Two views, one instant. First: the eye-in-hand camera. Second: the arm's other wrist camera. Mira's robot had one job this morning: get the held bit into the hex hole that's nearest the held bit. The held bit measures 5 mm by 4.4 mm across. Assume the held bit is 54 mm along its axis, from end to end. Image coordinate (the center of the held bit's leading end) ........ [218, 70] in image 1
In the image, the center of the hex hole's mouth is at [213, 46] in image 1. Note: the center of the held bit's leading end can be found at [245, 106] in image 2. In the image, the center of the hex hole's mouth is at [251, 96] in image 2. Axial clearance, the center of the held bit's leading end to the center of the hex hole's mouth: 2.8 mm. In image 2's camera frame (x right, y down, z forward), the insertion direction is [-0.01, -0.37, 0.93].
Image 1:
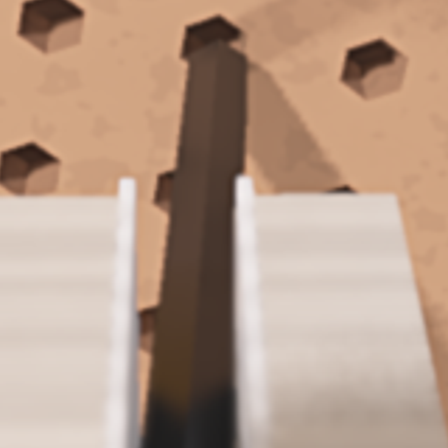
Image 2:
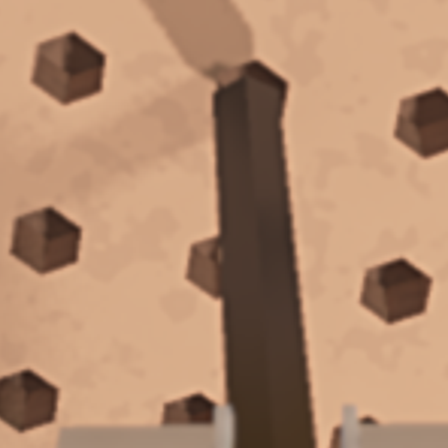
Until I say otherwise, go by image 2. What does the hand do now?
Tilt the held bit's back end 3° left and 7° toward the camera, pivoting on its tip. Roll it 10° clockwise, as seen from its back end. Then slide it straight in.
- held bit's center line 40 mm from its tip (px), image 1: [196, 360]
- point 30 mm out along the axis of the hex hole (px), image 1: [224, 288]
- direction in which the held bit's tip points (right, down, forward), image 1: [0.04, -0.25, 0.97]
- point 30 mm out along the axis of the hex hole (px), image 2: [243, 317]
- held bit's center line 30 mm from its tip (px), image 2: [267, 398]
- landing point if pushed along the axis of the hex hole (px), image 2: [246, 89]
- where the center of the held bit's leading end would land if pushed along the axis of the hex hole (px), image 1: [217, 51]
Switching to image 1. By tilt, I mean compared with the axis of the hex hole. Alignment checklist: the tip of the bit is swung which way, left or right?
right
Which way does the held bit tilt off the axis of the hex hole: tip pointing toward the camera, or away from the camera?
away
